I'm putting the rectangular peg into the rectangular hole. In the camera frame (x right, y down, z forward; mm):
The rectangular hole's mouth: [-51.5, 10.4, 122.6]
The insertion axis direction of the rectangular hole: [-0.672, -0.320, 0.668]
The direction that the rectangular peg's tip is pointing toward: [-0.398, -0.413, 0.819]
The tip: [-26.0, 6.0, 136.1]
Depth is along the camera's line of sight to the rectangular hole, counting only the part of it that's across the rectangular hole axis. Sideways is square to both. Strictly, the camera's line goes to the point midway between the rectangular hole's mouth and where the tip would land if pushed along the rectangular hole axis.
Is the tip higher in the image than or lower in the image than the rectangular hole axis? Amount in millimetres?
21.6 mm higher
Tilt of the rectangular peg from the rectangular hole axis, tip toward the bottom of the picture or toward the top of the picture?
Up
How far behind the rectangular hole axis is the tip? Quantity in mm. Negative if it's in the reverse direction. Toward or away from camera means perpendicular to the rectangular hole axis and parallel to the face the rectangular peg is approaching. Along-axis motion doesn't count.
18.5
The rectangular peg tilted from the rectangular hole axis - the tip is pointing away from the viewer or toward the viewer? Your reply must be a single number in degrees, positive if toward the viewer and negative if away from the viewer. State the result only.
-11
